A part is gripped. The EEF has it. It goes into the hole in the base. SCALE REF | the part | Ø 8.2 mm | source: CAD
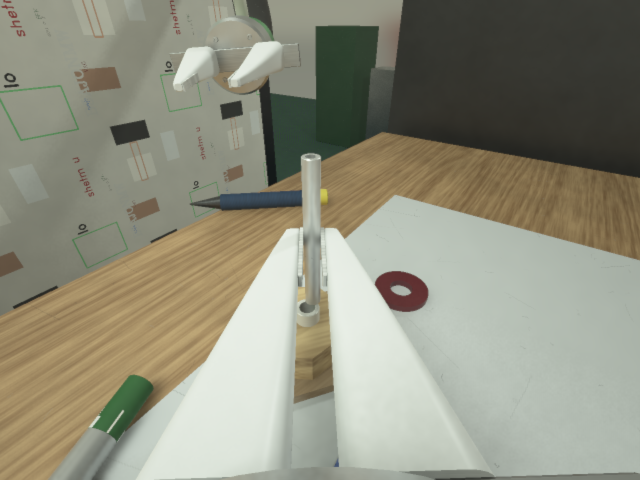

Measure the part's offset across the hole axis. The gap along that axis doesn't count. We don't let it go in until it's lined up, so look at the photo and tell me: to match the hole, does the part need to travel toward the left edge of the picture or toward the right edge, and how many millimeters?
Toward the left edge, 3 mm

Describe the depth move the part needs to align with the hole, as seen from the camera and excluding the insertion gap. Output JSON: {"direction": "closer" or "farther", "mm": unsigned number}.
{"direction": "closer", "mm": 3}

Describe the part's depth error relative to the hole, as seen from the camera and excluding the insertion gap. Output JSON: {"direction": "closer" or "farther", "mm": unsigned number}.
{"direction": "farther", "mm": 3}
